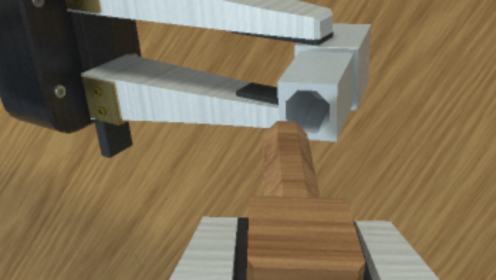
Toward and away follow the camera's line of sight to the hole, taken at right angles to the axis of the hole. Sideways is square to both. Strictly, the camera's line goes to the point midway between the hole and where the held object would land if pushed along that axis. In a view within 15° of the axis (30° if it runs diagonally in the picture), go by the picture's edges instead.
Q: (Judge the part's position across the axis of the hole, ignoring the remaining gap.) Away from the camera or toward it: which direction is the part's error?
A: Away from the camera.
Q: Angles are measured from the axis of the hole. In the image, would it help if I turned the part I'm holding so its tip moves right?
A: Yes
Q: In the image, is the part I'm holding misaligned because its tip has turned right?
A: No
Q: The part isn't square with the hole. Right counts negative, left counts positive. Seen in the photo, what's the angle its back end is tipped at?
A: -11°
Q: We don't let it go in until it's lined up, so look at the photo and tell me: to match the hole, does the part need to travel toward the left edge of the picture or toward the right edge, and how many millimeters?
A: Toward the right edge, 1 mm
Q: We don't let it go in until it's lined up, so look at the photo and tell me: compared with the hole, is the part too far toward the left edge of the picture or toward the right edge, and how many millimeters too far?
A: Toward the left edge, 1 mm
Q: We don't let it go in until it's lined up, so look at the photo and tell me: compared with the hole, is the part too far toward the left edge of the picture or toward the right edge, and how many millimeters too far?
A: Toward the left edge, 1 mm
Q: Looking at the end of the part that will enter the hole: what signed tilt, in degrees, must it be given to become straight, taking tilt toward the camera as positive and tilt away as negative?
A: 15°
